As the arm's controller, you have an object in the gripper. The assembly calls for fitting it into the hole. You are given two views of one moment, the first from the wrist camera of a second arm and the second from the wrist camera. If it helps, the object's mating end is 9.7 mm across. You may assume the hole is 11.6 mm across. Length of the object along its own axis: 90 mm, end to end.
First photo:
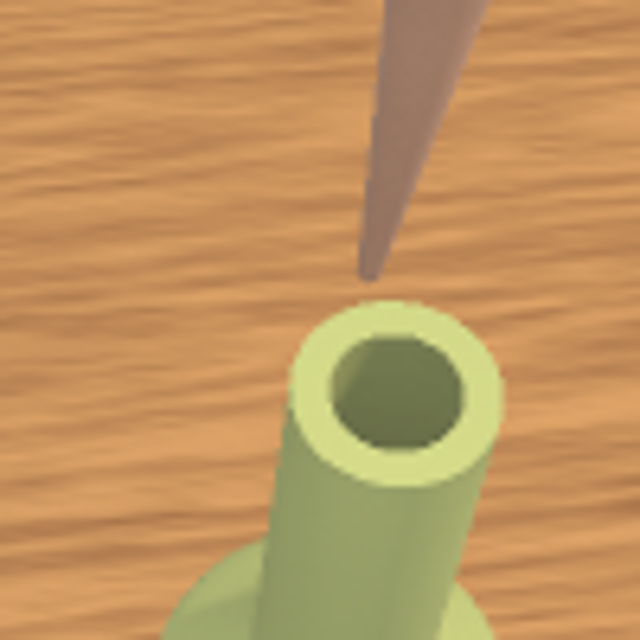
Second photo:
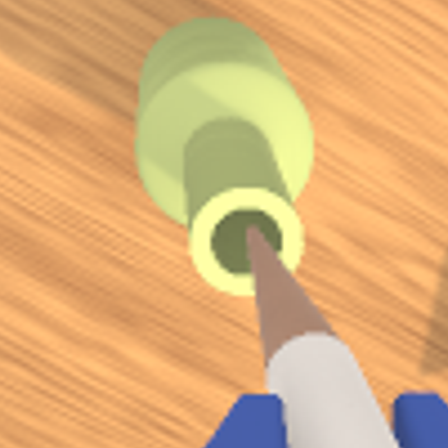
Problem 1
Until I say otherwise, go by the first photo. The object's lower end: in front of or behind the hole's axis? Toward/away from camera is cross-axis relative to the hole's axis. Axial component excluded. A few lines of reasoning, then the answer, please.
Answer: The first photo: tip at (368, 273), hole at (396, 392)
The second photo: tip at (252, 232), hole at (246, 242)
Let g be the gap along the axis, d the offset away from the first photo's camera, and s the offset to the right in the first photo
s ≈ -4.3 mm
In the first photo it looks 9.0 mm out along the axis: 0.52 g + 0.85 d + 0.02 s = 9.0
In the second photo it looks -1.2 mm out along the axis: 0.32 g - 0.42 d + 0.85 s = -1.2
Solving: g = 12.0 mm, d = 3.3 mm
So: Behind
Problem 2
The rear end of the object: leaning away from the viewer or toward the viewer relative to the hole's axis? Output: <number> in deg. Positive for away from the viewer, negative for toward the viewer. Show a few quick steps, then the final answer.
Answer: If it were straight, the object would be seen about 34° from end-on
It's seen about 36° from end-on
Its rear end leans 36 - 34 = 2° away from the viewer, so its tip points toward the viewer
So: 2
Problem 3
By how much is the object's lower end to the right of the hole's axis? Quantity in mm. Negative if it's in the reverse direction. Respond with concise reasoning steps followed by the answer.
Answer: Tip at (368, 273), hole at (396, 392)
Gap along the axis ≈ 11.8 mm
Pushed straight in, it lands at (354, 348)
Its miss has a component of 50.4 px to the left
Scale that way ≈ 11.76 px/mm
Offset = 50.4 / 11.76 = 4.3 mm
So: -4.3
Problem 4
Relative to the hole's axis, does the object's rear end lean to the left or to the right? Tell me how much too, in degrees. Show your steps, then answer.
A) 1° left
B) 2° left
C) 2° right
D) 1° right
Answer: Tip at (368, 273)
30 mm back along its center line: (426, 36)
If it were straight, that would be at (411, 46)
The difference has a component of 13.5 px to the right
At about 13.89 px/mm, that's 13.5 / 13.89 = 1.0 mm
Its rear end leans asin(1.0 / 30) = 2° that way, so its tip points to the left
So: C
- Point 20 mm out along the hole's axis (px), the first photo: (425, 263)
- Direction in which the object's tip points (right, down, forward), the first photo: [-0.10, 0.51, 0.85]
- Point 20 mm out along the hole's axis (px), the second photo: (257, 286)
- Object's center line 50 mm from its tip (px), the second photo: (310, 372)
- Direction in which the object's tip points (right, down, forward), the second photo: [-0.10, -0.27, 0.96]
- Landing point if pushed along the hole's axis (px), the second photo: (246, 209)
